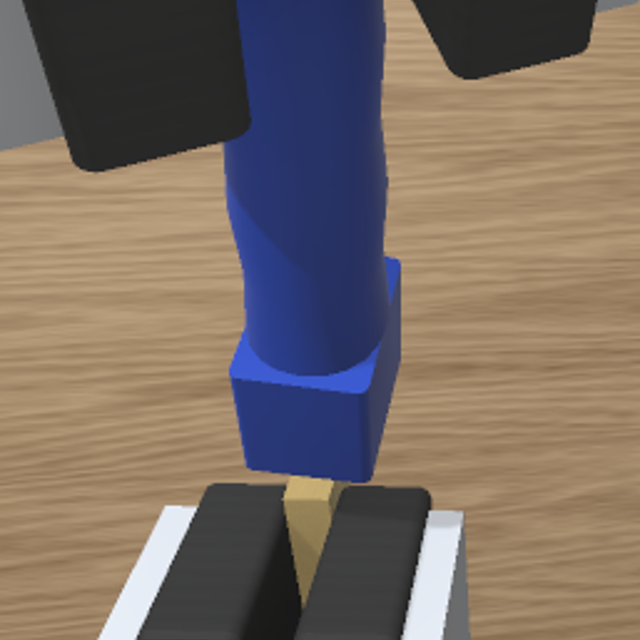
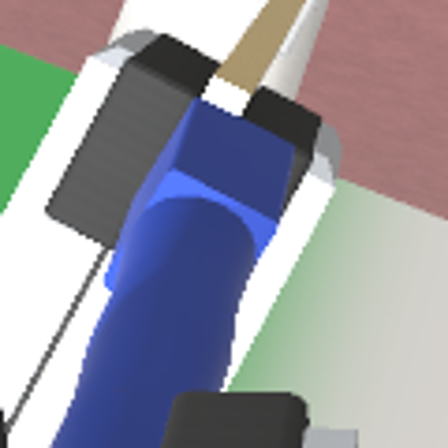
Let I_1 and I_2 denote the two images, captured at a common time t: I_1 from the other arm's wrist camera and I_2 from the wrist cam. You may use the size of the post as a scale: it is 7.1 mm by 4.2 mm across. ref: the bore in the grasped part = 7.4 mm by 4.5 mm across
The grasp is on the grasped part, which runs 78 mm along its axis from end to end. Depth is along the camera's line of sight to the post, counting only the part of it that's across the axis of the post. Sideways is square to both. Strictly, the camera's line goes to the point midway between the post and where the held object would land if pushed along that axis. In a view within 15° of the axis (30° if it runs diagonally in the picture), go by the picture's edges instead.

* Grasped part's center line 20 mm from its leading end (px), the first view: (315, 266)
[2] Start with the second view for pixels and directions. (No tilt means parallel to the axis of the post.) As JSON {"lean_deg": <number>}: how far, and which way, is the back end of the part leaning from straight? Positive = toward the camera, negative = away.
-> {"lean_deg": -12.8}
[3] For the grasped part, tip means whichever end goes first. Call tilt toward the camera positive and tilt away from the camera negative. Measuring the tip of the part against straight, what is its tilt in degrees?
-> +12.8°
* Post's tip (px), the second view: (215, 116)
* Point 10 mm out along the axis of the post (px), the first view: (302, 391)
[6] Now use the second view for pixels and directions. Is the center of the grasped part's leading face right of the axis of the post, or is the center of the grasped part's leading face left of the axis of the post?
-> Right
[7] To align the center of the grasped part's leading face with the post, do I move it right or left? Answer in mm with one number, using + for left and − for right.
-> 3
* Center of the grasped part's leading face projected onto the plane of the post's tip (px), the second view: (229, 147)
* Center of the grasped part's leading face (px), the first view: (327, 409)
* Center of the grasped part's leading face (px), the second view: (214, 174)
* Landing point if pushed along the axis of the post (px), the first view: (338, 488)
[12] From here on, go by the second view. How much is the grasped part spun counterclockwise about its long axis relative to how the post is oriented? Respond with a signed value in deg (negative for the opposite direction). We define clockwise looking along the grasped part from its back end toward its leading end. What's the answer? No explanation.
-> -2.3
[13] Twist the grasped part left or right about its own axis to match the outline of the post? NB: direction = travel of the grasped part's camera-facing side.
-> Left
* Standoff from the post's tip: 10 mm
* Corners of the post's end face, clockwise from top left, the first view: (301, 442), (344, 443), (328, 500), (283, 499)
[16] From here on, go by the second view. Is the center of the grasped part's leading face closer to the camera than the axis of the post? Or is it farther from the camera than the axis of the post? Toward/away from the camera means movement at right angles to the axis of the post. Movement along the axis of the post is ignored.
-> Farther
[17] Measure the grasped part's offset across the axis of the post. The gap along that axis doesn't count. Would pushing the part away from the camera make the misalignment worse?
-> Yes
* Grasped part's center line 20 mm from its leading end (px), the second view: (177, 295)
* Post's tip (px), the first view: (314, 470)
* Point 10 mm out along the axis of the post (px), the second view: (199, 141)
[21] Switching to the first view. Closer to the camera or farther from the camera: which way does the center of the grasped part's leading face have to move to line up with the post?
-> Farther
